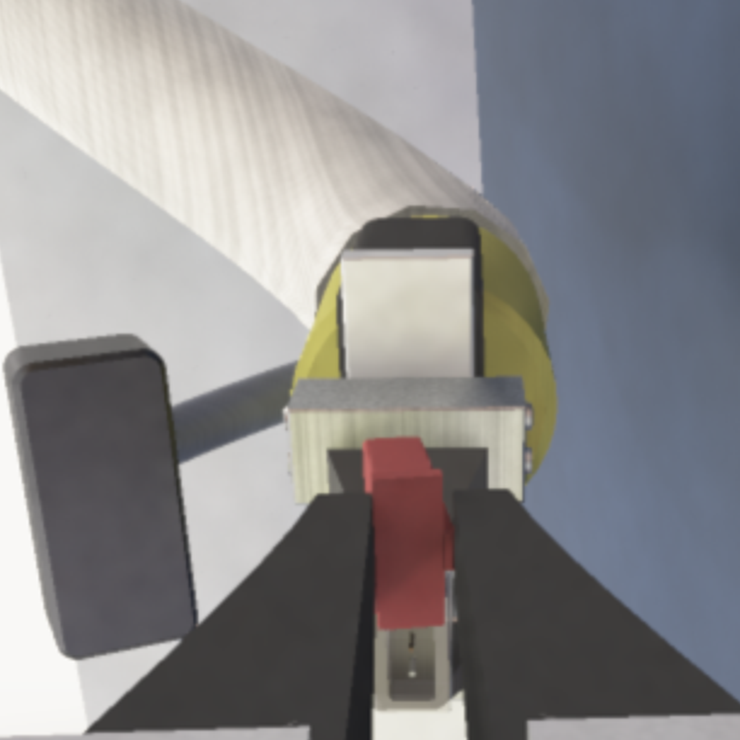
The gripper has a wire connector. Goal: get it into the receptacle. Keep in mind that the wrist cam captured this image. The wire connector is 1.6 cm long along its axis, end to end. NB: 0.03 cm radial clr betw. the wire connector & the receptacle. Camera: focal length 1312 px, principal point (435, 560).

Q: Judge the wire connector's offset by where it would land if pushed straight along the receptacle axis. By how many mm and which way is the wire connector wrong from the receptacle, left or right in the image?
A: 4.0 mm left
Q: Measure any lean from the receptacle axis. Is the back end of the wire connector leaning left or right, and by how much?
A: Right, 8°
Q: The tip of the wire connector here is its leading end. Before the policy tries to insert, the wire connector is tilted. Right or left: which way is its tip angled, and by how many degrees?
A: Left, 8 degrees
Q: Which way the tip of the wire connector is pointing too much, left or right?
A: It points too much to the left.
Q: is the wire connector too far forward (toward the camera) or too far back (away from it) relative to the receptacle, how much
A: too far forward, 38.4 mm
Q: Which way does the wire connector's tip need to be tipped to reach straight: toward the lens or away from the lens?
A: Toward the lens, by 3°.
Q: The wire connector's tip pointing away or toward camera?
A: away
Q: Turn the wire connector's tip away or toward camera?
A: toward
